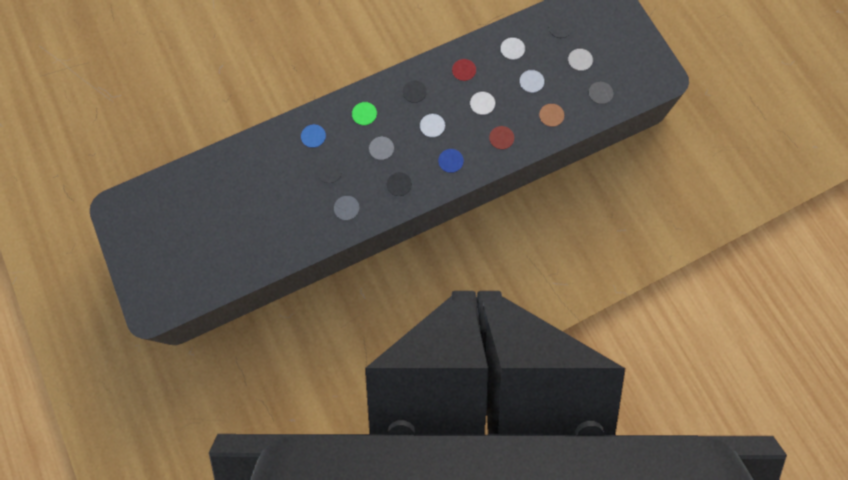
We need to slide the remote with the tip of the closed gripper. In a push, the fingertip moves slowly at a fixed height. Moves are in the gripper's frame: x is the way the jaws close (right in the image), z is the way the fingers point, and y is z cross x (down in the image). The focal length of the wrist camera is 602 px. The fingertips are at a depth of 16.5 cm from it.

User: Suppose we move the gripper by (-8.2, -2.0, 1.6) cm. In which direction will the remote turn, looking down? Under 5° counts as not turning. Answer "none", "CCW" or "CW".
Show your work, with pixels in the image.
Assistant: The push goes from (475, 313) to (188, 224).
In the image, it goes mostly left.
The center of mass is at (396, 155).
The push's line passes below the center of mass.
Pushing left, below the center of mass, turns it clockwise.
Answer: CW

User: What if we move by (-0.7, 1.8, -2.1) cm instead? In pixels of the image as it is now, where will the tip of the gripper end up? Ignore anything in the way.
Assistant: (450, 417)
